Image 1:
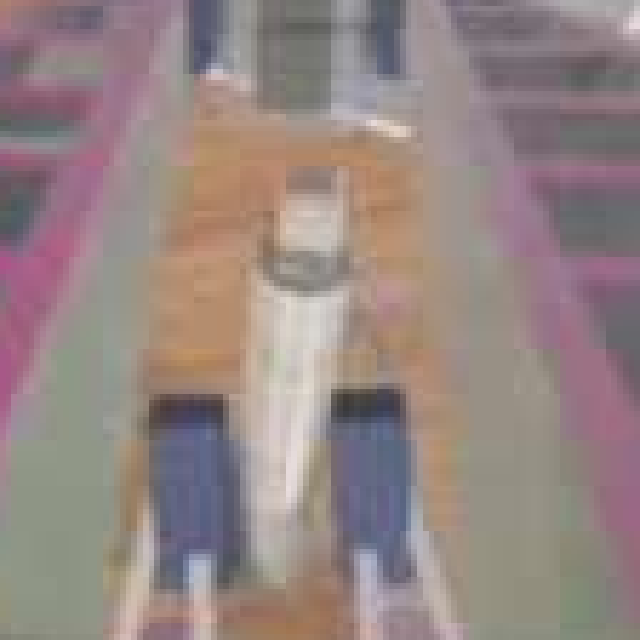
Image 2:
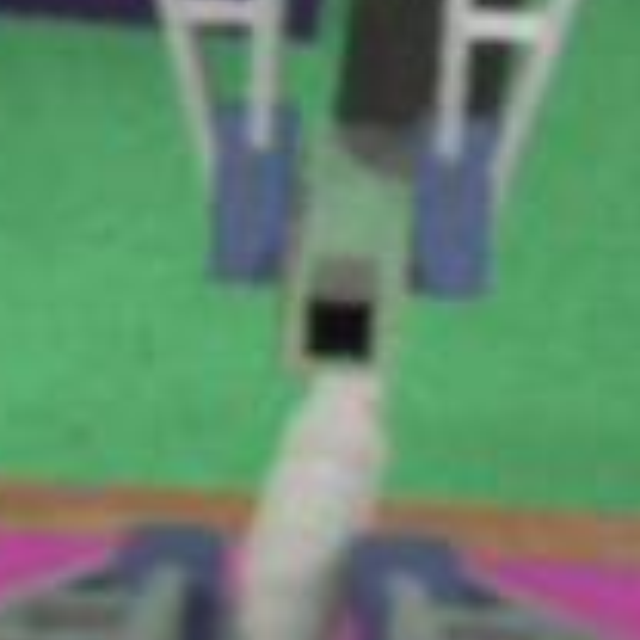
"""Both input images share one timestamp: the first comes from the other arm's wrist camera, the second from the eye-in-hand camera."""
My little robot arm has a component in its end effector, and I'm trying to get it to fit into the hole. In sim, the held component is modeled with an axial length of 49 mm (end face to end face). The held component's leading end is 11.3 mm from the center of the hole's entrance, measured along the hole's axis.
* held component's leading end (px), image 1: (313, 179)
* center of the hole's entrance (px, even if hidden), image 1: (293, 87)
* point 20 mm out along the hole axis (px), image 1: (289, 254)
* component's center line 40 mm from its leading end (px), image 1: (275, 483)
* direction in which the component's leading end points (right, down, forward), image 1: [0.09, -0.88, -0.47]
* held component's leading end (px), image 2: (351, 397)
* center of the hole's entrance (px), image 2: (338, 330)
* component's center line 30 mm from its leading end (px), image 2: (296, 573)
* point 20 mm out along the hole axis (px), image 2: (321, 438)
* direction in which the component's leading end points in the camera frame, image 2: [0.17, -0.50, 0.85]
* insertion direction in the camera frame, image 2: [0.09, -0.54, 0.84]
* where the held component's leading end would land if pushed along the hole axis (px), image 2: (359, 338)
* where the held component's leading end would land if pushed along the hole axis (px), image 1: (316, 82)
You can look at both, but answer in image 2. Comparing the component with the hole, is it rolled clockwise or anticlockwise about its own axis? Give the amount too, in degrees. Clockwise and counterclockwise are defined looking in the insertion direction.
Can't tell exactly from this view: probably between 9° clockwise and 19° anticlockwise. A closer look or another angle would help.
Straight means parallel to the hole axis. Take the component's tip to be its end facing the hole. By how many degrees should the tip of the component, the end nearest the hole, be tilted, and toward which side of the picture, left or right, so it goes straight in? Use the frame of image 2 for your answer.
5° to the left
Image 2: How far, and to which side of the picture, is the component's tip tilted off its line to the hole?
5° to the right
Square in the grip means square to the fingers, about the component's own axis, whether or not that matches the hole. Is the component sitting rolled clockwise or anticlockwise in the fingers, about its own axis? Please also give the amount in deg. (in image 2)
Unclear from this view: probably between 7° clockwise and 21° anticlockwise. A closer look or another angle would help.
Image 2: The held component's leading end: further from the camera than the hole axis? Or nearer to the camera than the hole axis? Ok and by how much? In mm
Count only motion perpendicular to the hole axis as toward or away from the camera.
further, 0.5 mm
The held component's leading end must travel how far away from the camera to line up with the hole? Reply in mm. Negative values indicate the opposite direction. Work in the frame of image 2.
-0.5
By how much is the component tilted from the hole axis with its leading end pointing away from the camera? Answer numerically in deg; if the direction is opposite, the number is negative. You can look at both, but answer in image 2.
2
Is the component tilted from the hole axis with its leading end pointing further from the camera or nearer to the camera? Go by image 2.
further
